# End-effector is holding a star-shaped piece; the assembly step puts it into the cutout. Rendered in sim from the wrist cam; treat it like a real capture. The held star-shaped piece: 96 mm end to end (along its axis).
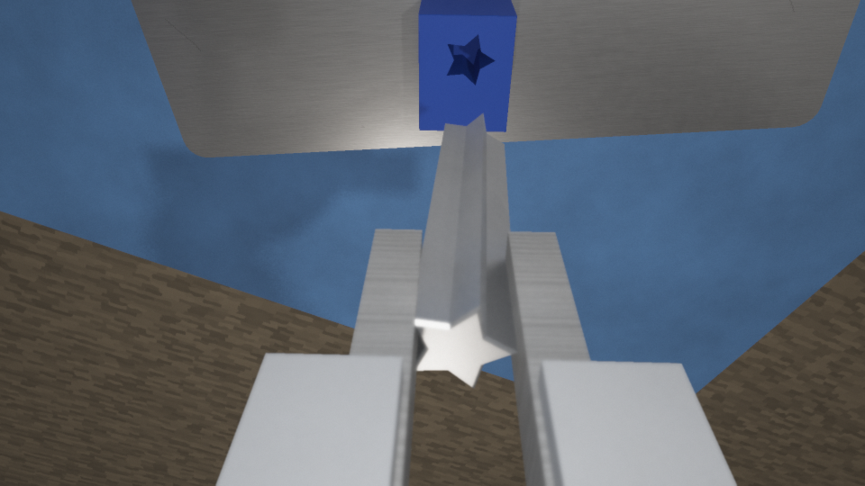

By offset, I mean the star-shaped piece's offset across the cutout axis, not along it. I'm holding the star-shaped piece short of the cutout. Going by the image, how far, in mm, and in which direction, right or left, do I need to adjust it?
1 mm, right
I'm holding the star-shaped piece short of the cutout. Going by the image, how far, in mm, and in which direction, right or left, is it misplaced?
1 mm, left
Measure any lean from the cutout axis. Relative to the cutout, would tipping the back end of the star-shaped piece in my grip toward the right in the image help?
Yes
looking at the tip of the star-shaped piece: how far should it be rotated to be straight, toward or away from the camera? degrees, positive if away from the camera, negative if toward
-3.5°
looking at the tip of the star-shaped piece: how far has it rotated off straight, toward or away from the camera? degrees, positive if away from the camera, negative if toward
+3.5°
